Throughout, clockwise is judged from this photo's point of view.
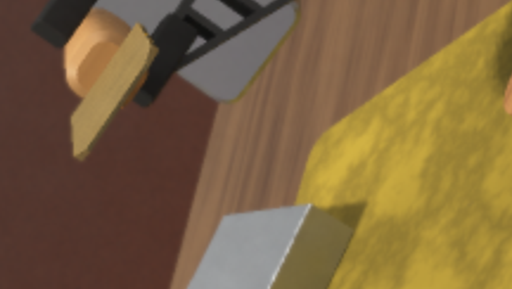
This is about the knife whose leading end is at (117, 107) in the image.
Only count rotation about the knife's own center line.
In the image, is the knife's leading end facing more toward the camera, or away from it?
toward

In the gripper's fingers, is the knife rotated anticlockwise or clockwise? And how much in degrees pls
1° anticlockwise
